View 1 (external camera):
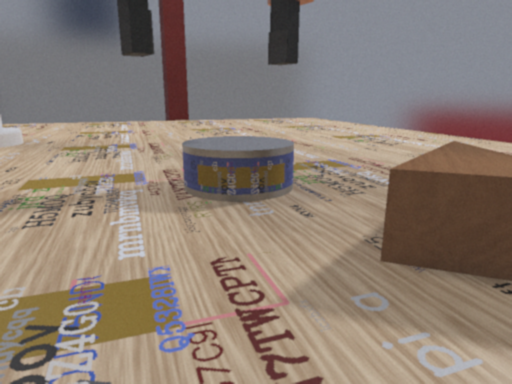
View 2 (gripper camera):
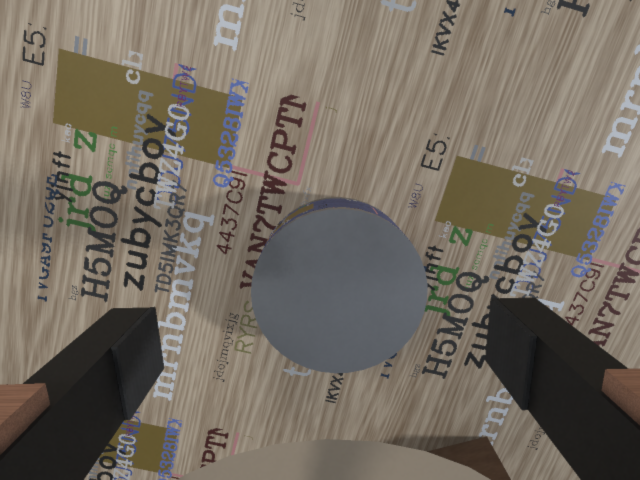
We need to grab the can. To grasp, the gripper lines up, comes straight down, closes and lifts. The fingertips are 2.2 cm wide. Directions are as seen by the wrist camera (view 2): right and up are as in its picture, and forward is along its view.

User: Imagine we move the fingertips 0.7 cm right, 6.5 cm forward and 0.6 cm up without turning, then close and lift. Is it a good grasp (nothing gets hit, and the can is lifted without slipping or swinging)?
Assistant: Yes

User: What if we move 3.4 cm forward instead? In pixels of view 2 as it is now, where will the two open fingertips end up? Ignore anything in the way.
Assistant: [193, 318] and [452, 311]

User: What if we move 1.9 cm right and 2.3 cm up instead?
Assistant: [217, 267] and [543, 258]

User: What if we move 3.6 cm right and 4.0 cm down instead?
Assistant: [270, 460] and [597, 451]

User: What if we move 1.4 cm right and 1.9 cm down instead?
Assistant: [201, 395] and [528, 387]
